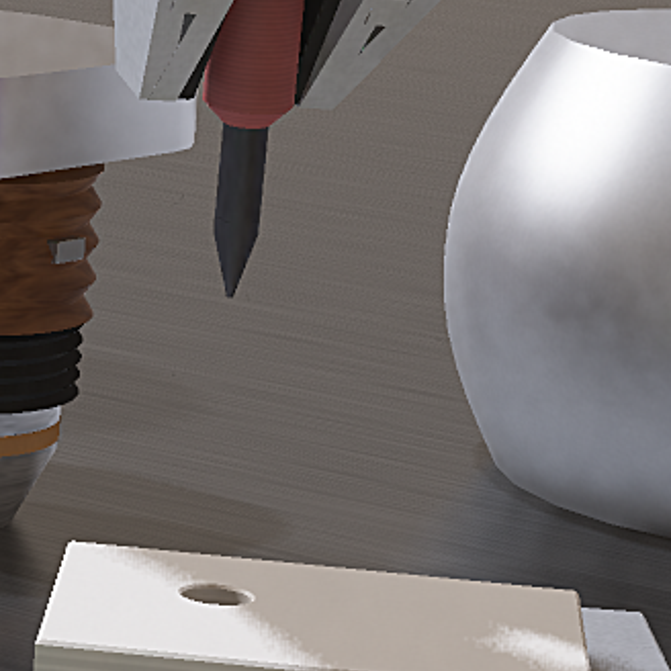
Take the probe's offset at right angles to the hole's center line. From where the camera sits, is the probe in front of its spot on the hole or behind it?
behind
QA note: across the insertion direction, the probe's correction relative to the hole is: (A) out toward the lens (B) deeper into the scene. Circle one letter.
A
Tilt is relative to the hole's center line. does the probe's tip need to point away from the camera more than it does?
no
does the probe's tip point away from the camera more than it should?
yes
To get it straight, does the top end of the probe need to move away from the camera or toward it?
Away
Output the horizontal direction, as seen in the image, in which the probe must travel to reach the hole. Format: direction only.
right
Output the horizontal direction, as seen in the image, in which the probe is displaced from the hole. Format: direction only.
left
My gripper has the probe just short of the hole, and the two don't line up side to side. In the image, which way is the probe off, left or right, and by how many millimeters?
Left, 1 mm
